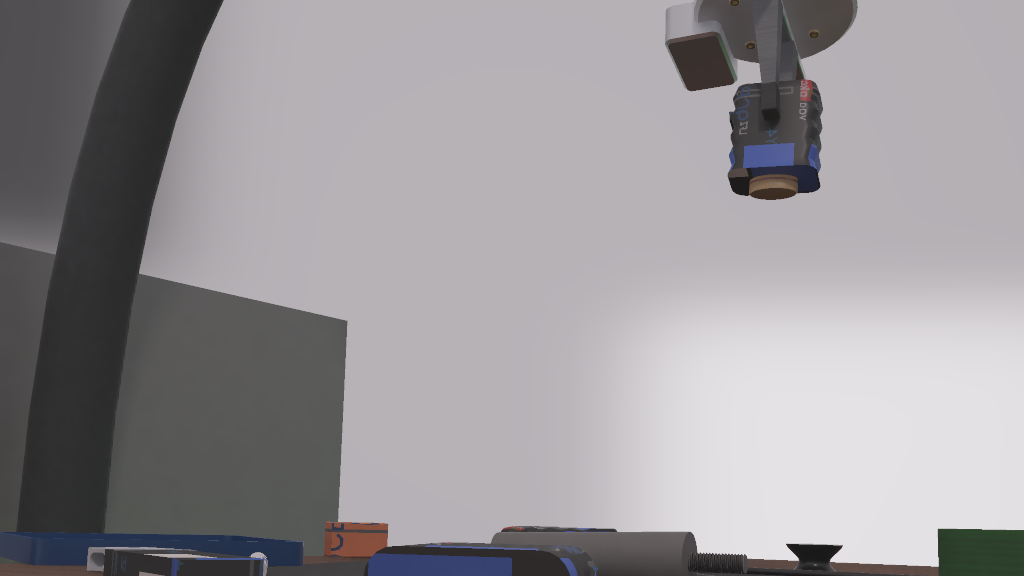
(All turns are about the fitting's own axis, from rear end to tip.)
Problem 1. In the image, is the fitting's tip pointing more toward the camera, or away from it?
toward
